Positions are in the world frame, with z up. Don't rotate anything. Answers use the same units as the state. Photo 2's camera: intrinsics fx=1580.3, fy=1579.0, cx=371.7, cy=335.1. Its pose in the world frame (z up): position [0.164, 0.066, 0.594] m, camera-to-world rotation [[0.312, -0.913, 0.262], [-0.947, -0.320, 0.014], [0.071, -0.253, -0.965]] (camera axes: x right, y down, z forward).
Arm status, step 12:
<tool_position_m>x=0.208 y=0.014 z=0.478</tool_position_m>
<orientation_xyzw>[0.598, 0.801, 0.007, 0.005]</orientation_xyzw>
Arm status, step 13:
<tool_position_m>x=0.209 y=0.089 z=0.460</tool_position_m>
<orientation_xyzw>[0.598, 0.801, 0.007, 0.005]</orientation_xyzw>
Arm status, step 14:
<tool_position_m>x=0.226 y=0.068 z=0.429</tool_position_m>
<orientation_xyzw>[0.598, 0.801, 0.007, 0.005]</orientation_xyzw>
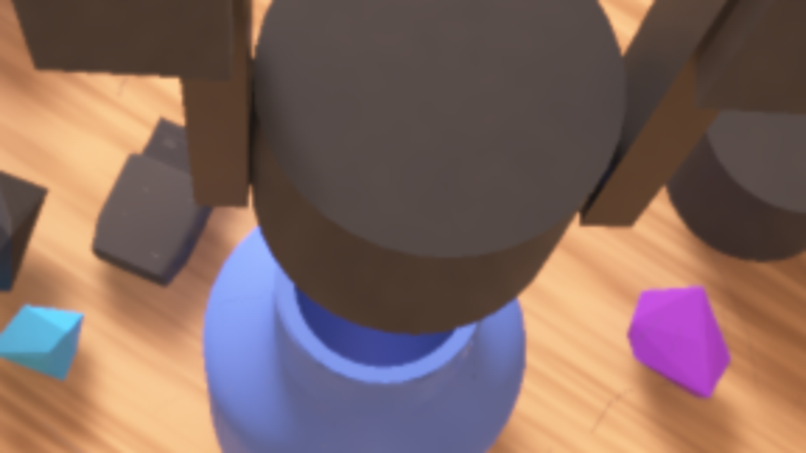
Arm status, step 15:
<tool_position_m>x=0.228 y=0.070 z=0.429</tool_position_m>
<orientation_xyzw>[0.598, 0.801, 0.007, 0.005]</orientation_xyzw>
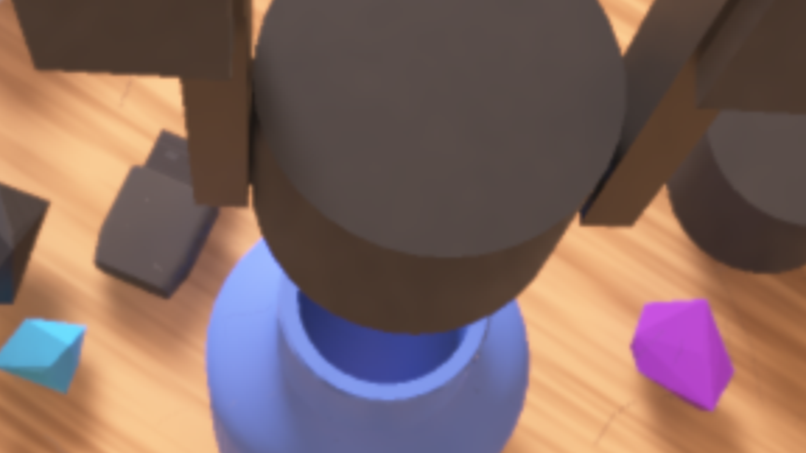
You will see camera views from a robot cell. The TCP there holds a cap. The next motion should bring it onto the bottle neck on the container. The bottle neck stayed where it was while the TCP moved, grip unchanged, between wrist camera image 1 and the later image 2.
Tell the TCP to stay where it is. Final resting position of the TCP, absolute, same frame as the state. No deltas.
x=0.228 y=0.070 z=0.429
